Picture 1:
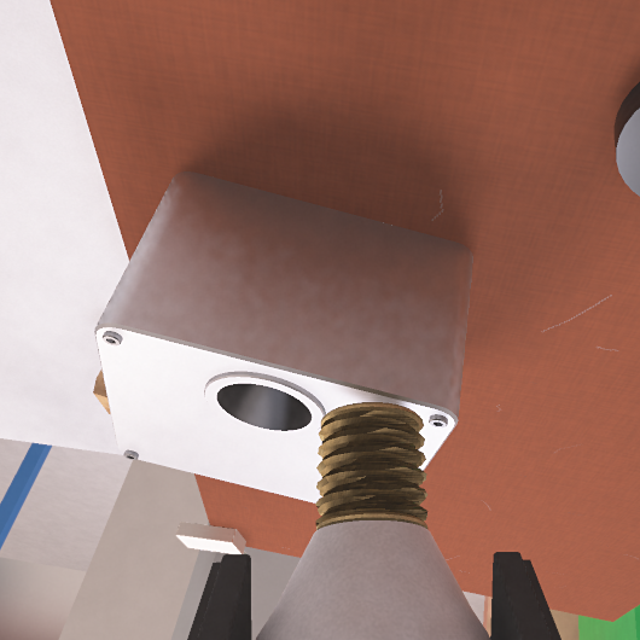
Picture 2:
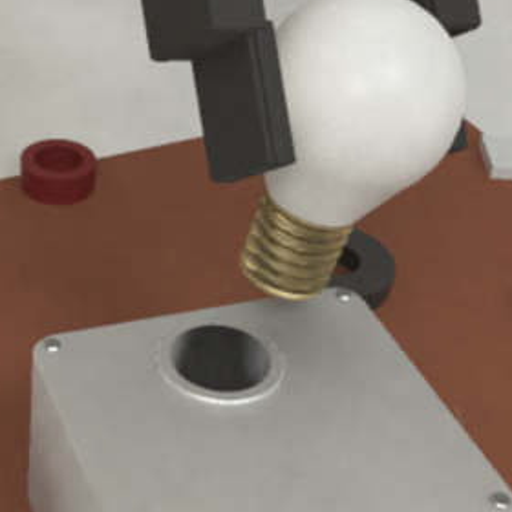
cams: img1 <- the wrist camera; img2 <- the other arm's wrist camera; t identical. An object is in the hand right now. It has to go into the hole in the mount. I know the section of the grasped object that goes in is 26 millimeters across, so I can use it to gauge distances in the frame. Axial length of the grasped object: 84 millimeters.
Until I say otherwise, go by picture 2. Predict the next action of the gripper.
Swing the object's back end 10.6° to the left and 3.5° toward the viewer, pivoting on its leading end. Move the object 12.4 mm to the left and 32.6 mm toward the viewer. Then push it straight in.
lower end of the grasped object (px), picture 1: [371, 420]
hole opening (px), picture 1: [264, 408]
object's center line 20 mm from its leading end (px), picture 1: [371, 506]
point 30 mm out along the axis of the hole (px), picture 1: [230, 521]
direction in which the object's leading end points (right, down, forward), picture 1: [-0.01, -0.78, 0.62]
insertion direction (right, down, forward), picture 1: [0.16, -0.72, 0.67]
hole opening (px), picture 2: [220, 357]
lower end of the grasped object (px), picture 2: [281, 273]
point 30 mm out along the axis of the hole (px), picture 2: [233, 266]
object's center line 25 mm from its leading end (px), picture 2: [312, 200]
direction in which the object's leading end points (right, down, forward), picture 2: [-0.24, 0.79, 0.57]
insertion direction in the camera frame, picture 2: [-0.05, 0.80, 0.60]
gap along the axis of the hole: 6.2 mm
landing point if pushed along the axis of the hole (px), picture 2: [278, 291]
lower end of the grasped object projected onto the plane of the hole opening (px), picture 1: [375, 397]

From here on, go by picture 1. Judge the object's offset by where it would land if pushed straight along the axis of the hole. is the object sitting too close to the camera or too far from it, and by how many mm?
too close to the camera, 21.1 mm

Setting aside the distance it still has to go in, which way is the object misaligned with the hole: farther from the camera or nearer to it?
Nearer
